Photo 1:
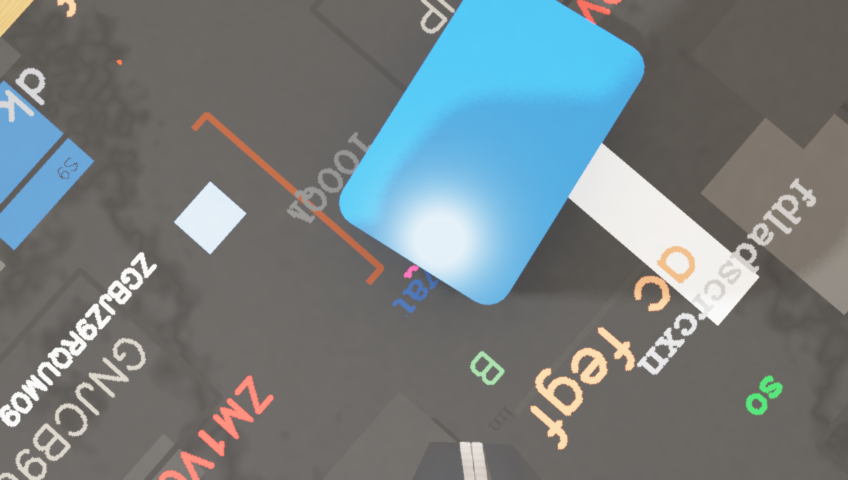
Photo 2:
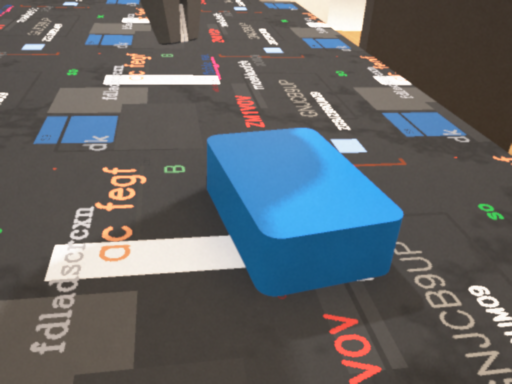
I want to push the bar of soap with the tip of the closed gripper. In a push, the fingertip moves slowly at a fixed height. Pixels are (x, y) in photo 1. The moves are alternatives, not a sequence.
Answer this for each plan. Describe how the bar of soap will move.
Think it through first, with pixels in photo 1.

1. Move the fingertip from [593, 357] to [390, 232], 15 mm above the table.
Center of mass: [487, 144]
Looking along the push, its line passes 41 mm left of the center of mass.
Pushing on the left turns it clockwise.
Answer: It slides, and turns clockwise by about 35° (seen from above).

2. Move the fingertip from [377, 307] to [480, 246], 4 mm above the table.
Center of mass: [487, 144]
Looking along the push, its line passes 28 mm right of the center of mass.
Pushing on the right turns it counterclockwise.
Answer: It slides, and turns counterclockwise by about 20° (seen from above).

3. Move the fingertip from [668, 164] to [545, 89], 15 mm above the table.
Center of mass: [487, 144]
Looking along the push, its line passes 25 mm right of the center of mass.
Pushing on the right turns it counterclockwise.
Answer: It slides, and turns counterclockwise by about 30° (seen from above).

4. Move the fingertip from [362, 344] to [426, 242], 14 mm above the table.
Center of mass: [487, 144]
The line of the push goes through the center of mass.
That leaves almost no lever to turn it.
Answer: It slides along with almost no turn.

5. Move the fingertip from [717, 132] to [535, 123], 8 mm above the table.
Center of mass: [487, 144]
Looking along the push, its line passes 9 mm right of the center of mass.
Pushing on the right turns it counterclockwise.
Answer: It slides, and turns counterclockwise by about 20° (seen from above).

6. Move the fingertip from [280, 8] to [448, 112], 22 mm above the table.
Center of mass: [487, 144]
The line of the push goes through the center of mass.
That leaves almost no lever to turn it.
Answer: It slides along with almost no turn.
